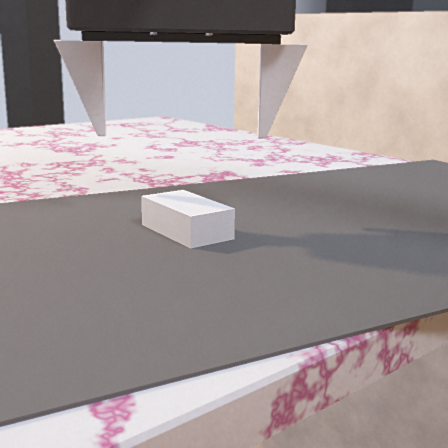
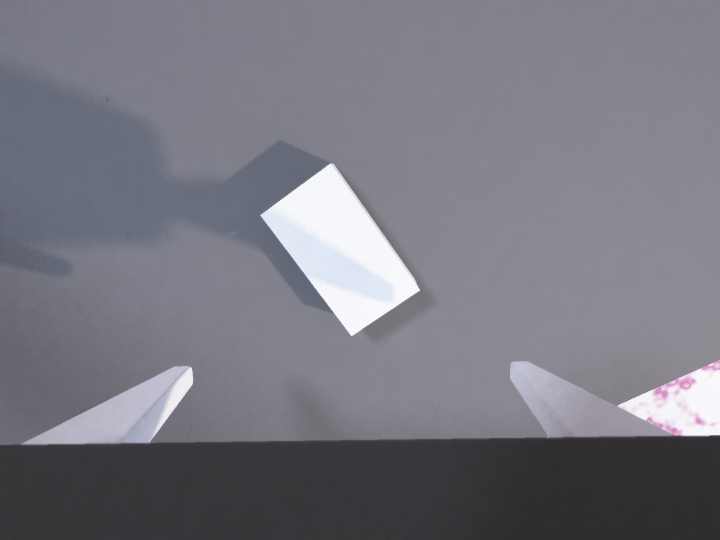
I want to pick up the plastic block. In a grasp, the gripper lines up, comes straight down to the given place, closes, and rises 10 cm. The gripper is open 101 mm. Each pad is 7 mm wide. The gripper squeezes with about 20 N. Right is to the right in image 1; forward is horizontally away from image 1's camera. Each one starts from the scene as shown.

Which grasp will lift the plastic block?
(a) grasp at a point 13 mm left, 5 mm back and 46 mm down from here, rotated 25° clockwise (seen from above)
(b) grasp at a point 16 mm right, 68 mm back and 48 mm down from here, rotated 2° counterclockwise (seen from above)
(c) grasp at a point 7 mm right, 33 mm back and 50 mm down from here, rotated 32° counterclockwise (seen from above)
(c)

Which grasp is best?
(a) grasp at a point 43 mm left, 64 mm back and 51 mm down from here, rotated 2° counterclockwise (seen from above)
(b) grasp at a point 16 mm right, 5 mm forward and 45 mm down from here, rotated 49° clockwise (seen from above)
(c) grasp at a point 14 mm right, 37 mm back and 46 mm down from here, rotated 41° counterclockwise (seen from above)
(c)

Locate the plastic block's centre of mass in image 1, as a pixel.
(186, 217)

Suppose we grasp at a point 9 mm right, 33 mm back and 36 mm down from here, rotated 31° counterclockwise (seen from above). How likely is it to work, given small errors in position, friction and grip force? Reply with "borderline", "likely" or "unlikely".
borderline

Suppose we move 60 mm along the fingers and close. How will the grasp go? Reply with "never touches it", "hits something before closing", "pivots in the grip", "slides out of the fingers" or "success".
hits something before closing

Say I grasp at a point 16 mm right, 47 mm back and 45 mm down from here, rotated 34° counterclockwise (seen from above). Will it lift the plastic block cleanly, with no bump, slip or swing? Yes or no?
Yes
